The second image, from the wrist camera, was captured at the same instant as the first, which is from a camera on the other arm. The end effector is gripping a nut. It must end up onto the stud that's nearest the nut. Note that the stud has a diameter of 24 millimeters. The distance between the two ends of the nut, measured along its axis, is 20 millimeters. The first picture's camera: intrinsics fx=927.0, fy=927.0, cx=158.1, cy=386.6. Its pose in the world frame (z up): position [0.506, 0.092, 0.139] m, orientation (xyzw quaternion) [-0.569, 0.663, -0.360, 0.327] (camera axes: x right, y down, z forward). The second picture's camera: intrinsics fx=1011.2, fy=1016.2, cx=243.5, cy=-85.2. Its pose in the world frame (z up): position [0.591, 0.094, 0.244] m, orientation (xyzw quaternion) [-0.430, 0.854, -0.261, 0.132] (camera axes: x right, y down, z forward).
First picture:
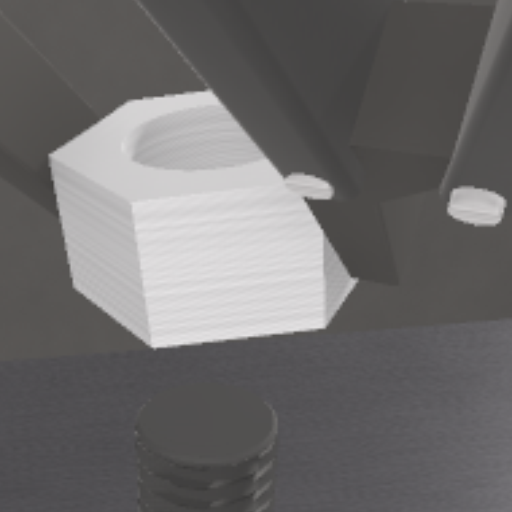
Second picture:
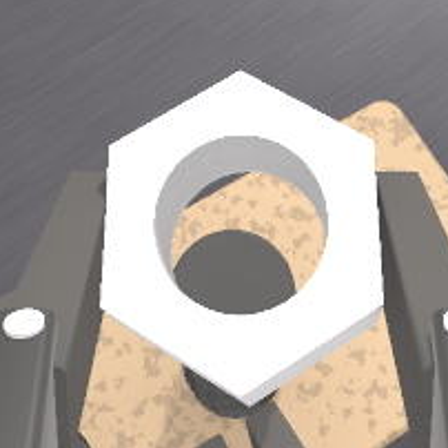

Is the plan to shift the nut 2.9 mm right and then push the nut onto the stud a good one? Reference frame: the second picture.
Not yet. That move goes the wrong way. Swing the nut's rear end 4° right and 5° up in the image, pivoting on its leading end. Shift the nut 2.9 mm left. Then push it straight on.
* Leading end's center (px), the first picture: (225, 270)
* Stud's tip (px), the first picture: (206, 417)
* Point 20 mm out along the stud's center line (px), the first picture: (206, 307)
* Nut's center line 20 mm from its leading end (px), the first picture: (213, 137)
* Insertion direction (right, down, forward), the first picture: [0.02, 0.85, 0.53]
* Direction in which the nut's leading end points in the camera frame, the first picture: [0.12, 0.82, 0.56]
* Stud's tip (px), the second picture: (231, 292)
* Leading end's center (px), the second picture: (248, 250)
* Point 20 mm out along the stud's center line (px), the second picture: (230, 261)
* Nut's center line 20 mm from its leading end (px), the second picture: (240, 221)
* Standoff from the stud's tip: 26.5 mm
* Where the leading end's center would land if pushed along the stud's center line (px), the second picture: (248, 292)
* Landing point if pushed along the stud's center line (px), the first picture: (223, 422)
